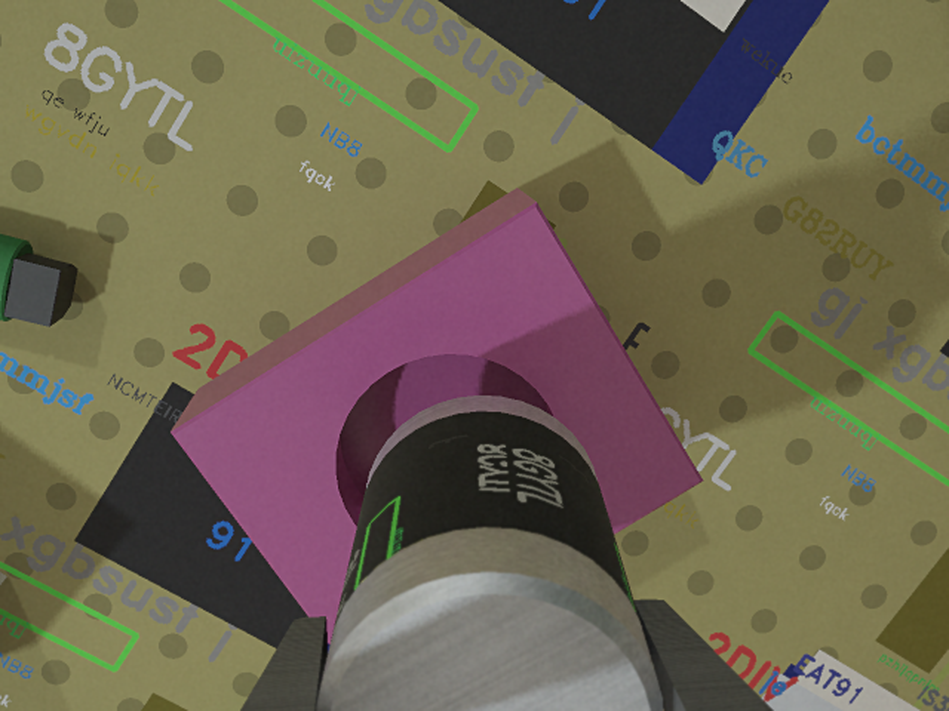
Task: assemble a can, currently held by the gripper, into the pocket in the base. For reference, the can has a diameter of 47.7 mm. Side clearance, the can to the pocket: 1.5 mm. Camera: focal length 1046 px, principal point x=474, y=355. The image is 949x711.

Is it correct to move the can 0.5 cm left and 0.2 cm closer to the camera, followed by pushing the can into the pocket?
No. Tilt the can's rear end 4 degrees right, pivoting on its leading end. Then make that move, and push it straight in.
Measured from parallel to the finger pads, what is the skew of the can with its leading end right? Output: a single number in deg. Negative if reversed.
4
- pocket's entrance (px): x=450, y=464
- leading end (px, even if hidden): x=482, y=502
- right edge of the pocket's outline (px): x=562, y=442
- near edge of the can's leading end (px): x=463, y=403
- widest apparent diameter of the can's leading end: 213 px
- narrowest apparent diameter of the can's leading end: 194 px
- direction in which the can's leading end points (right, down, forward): [-0.01, -0.28, 0.96]
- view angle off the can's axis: 25 degrees
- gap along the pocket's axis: 1.9 cm
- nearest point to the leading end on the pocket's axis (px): x=455, y=497
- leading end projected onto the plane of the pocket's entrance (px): x=474, y=469
